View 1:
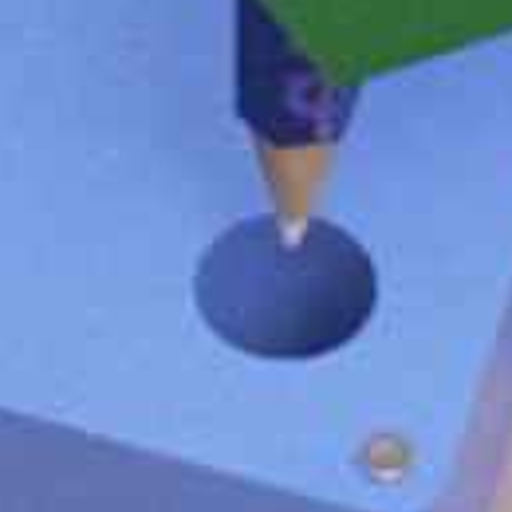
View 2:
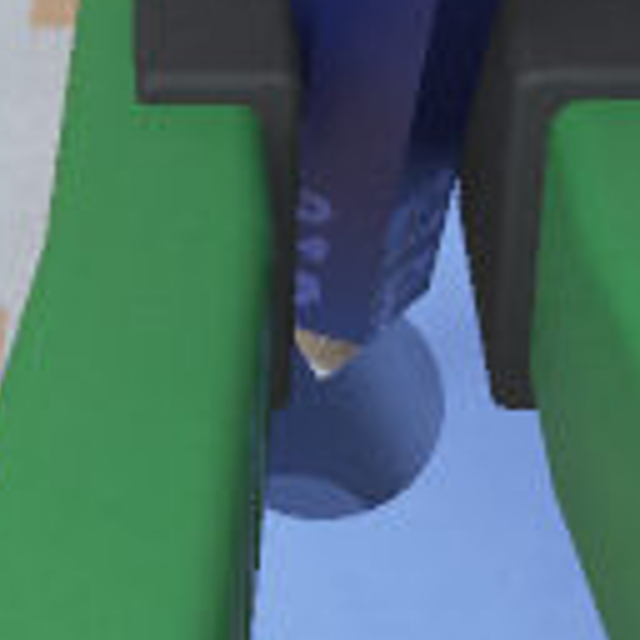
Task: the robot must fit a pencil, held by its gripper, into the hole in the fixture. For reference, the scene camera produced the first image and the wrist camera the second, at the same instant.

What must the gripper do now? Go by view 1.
It's lined up and straight, so push it straight in.
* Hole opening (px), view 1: x=285, y=285
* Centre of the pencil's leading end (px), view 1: x=291, y=242
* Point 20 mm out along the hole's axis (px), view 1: x=291, y=144
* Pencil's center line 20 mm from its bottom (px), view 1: x=298, y=92
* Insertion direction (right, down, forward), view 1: [0.03, 0.52, 0.85]
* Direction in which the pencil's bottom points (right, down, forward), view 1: [0.03, 0.52, 0.85]
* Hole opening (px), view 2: x=318, y=398
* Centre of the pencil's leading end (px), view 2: x=322, y=370
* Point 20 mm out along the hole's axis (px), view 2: x=335, y=291
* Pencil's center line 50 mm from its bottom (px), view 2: x=381, y=40
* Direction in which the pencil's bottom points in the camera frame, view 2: [0.01, 0.44, 0.90]
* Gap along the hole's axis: 6.6 mm
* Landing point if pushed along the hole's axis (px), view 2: x=317, y=403
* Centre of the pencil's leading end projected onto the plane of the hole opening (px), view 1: x=289, y=285
